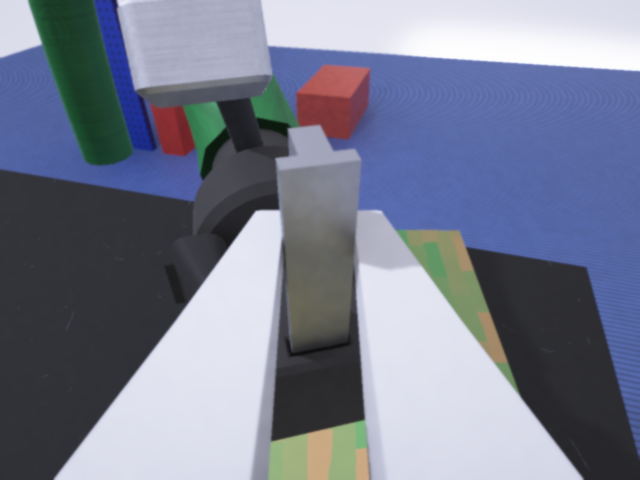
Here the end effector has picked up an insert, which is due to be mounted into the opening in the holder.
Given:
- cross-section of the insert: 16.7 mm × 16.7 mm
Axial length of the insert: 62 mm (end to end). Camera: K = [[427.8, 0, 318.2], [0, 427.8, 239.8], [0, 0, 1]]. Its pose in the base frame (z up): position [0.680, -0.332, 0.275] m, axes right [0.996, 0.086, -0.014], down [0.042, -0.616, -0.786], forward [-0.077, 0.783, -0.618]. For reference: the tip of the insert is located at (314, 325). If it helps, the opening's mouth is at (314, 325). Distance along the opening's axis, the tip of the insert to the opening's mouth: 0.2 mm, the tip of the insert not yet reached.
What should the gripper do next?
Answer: It's lined up and straight, so guide it straight in.
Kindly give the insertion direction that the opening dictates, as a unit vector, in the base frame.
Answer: [-0.02, 0.06, -1.00]
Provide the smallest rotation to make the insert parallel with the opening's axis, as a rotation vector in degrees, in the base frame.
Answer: [0, 0, 0]
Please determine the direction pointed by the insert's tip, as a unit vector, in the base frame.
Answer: [-0.02, 0.06, -1.00]
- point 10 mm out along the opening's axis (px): (313, 304)
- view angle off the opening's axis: 37.2 deg
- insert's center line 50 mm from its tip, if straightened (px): (312, 192)
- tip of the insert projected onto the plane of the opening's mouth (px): (314, 325)
